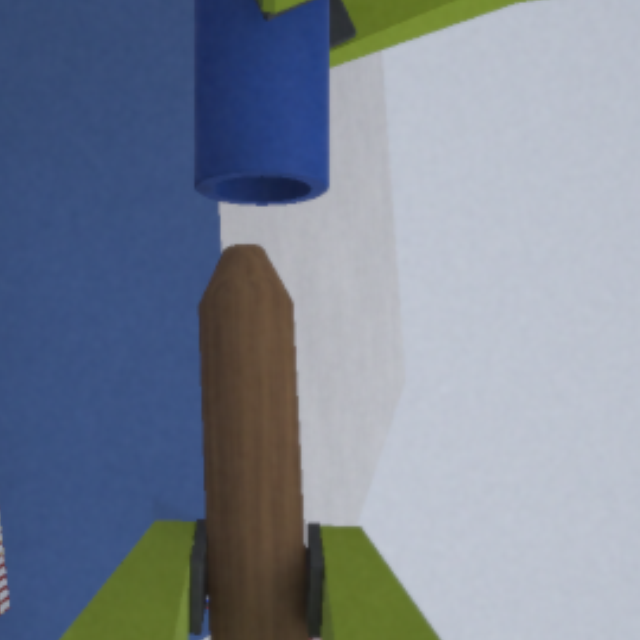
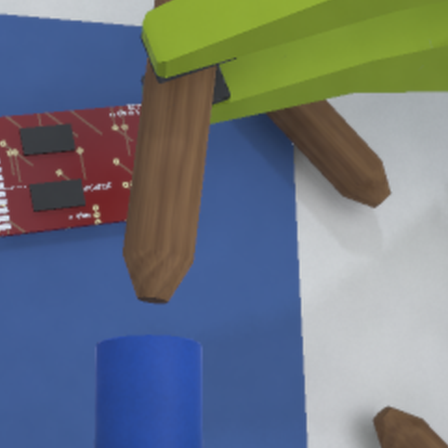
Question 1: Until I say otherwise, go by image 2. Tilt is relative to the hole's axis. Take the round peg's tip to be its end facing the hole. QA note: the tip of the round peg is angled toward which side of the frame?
Left
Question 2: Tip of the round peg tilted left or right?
Left
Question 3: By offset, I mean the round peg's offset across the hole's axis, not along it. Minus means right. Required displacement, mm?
0.7 mm
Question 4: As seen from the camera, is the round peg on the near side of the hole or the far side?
far
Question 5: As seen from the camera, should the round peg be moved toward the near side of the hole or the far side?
near
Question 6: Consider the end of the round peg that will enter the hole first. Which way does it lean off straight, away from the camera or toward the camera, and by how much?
Away from the camera, 2°
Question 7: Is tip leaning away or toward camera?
away
